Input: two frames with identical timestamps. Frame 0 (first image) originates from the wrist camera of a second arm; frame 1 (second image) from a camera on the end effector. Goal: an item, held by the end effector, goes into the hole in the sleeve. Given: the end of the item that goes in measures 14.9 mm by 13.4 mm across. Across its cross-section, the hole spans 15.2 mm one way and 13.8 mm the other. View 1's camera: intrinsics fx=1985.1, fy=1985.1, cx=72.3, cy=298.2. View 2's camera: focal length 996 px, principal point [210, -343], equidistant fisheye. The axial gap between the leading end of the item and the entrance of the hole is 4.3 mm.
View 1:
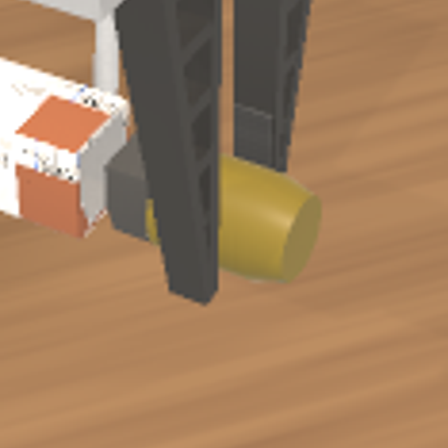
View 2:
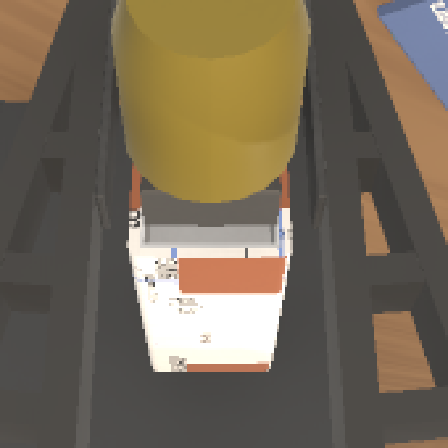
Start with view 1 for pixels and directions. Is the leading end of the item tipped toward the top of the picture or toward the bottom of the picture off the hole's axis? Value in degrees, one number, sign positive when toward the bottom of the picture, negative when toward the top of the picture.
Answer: 0

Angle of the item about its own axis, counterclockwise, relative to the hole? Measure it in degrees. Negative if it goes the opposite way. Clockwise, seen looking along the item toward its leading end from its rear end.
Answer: 0
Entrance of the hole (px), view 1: [103, 169]
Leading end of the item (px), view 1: [125, 178]
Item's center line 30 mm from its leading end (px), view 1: [290, 235]
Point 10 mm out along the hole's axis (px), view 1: [156, 188]
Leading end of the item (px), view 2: [210, 165]
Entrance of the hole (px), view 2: [209, 182]
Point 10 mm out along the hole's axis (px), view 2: [209, 140]
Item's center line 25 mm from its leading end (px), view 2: [210, 33]
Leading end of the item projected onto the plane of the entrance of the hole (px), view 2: [210, 182]
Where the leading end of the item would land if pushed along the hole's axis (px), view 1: [103, 170]
